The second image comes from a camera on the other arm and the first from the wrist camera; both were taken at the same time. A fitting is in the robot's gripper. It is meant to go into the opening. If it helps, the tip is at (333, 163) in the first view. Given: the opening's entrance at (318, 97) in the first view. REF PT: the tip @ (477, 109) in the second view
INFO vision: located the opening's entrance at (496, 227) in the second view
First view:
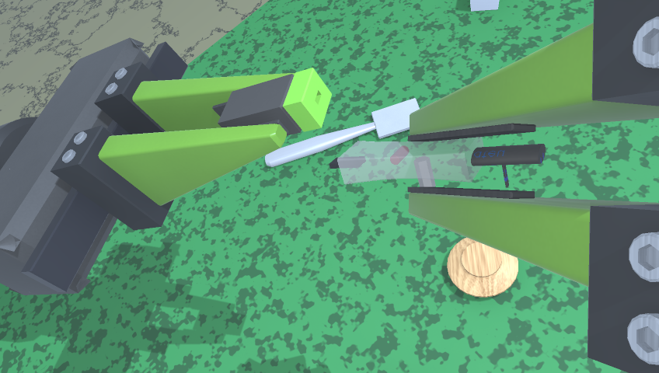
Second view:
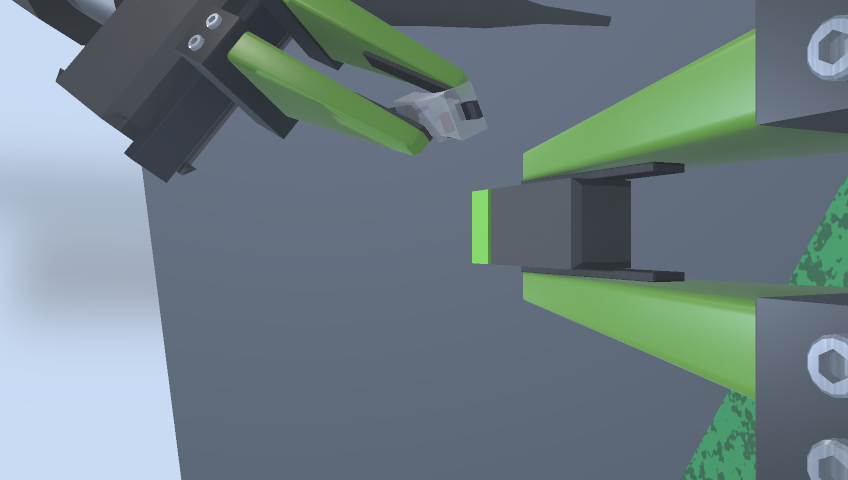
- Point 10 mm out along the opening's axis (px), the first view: (347, 89)
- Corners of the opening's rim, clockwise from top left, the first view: (318, 90), (321, 94), (318, 104), (314, 100)
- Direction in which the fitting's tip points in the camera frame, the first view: [-0.82, 0.01, 0.58]
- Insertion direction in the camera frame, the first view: [-0.84, 0.13, 0.53]
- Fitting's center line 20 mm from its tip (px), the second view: (440, 113)
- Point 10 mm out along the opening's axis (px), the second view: (473, 228)
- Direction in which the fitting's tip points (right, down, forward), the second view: [0.39, 0.13, -0.91]
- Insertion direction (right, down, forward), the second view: [0.41, 0.00, -0.91]
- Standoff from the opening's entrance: 10.9 mm
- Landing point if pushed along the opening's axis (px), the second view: (503, 99)
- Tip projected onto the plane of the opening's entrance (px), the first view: (299, 169)

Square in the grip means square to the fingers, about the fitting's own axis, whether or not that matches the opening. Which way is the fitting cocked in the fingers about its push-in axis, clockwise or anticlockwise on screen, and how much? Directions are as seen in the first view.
anticlockwise, 27°

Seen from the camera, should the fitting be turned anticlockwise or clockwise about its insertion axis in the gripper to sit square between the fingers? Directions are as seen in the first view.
Clockwise

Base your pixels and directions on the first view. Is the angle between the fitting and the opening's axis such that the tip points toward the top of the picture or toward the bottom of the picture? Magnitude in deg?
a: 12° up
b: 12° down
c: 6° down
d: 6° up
d

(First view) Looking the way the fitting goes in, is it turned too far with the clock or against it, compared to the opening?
With it

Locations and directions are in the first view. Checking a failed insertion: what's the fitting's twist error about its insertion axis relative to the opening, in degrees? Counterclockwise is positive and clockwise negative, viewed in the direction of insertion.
-27°

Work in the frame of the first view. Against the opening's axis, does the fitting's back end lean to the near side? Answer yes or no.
Yes

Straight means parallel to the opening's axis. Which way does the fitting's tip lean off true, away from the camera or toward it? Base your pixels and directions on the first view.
Away

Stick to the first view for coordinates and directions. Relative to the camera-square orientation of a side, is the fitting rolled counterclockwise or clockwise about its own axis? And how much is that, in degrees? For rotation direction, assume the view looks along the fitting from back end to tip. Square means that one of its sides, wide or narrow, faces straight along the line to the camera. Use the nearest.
Can't tell exactly from this view: probably between 18° counterclockwise and 50° counterclockwise. I'd look again from closer, or from another side.

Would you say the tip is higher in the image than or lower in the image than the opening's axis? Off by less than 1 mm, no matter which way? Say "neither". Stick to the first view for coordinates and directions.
Lower

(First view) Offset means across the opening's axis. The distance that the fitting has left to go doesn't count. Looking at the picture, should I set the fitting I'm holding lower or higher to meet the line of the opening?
higher

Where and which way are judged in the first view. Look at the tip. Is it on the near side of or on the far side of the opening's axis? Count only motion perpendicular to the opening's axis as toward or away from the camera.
Near side

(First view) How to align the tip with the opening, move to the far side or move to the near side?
Far side
